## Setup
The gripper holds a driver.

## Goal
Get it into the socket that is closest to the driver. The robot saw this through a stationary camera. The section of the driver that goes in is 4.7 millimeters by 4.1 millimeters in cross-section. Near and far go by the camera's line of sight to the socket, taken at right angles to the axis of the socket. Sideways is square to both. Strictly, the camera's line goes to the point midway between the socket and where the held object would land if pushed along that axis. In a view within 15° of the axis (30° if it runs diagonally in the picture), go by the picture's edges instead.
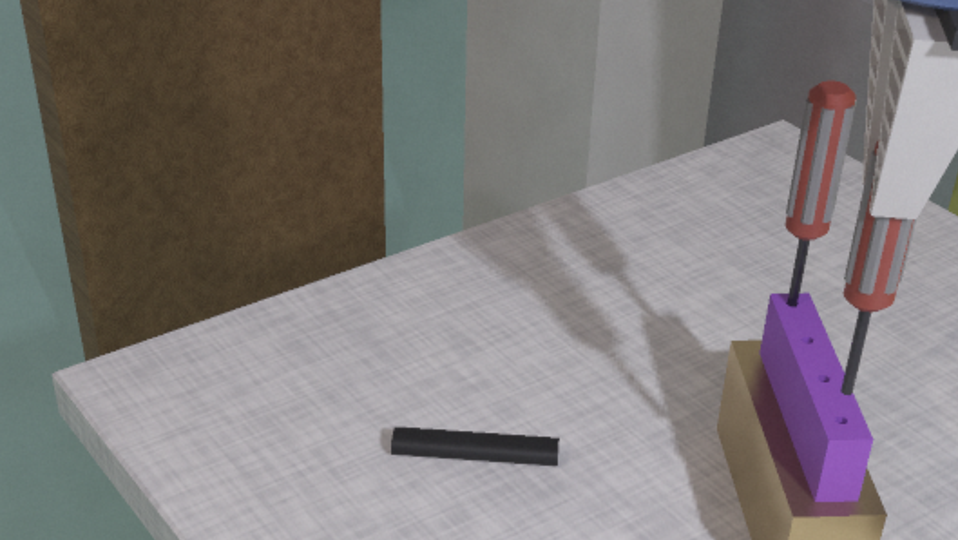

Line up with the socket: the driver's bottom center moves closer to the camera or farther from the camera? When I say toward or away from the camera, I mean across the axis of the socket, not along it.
Farther
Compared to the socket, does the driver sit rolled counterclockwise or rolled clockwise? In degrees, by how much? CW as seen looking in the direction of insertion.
Unclear from this view: somewhere between 27 degrees clockwise and 34 degrees counterclockwise. A closer look or another angle would help.
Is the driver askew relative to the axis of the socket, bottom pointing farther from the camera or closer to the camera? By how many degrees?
0 degrees
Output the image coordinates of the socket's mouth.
[841, 420]
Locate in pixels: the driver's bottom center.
[846, 392]
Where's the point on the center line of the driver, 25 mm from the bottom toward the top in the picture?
[858, 340]
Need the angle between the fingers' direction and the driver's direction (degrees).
3
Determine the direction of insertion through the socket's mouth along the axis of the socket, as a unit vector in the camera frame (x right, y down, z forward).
[0.01, 0.76, 0.65]
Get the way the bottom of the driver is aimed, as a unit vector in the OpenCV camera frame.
[0.01, 0.76, 0.65]
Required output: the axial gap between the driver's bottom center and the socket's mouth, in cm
1.9
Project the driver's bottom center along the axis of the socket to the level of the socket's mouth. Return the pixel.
[837, 429]
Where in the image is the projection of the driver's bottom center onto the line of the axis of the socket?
[849, 383]
